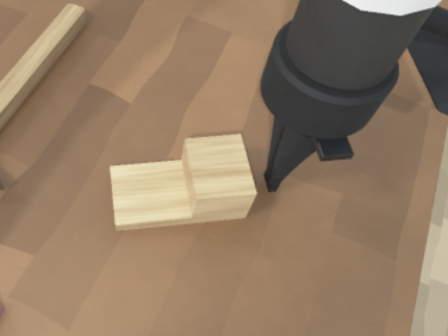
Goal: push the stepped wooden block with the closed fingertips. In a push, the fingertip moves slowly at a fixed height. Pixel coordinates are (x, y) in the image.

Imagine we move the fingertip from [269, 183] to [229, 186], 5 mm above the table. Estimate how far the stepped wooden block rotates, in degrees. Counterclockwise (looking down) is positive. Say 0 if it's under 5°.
0
